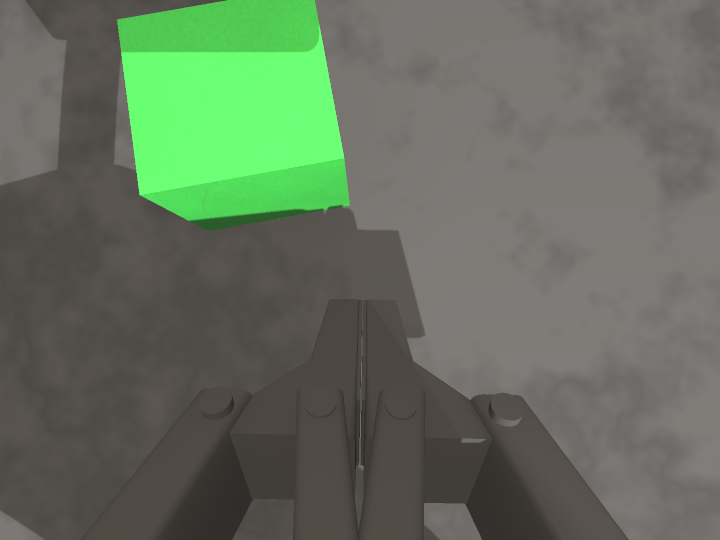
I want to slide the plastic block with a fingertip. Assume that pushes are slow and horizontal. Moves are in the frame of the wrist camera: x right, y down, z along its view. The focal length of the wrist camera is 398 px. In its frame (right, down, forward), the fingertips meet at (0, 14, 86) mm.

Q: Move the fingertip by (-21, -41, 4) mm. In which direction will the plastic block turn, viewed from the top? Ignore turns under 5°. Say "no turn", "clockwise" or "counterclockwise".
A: no turn
